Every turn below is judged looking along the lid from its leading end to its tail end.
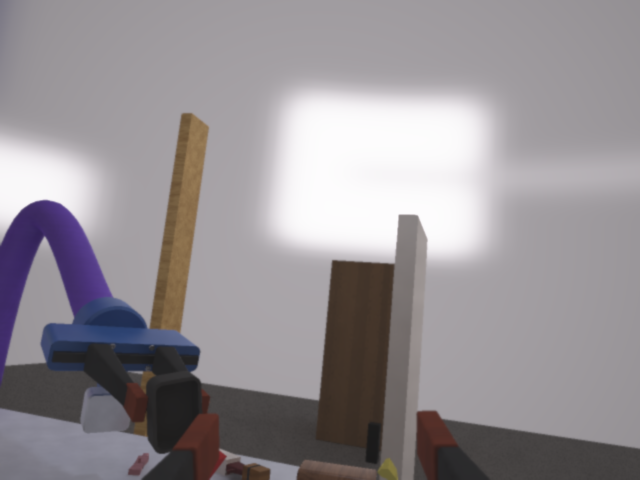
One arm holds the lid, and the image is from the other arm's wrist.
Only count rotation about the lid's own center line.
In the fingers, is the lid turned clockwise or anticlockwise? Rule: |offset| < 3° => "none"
Anticlockwise
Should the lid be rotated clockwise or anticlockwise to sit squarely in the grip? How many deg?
11° clockwise
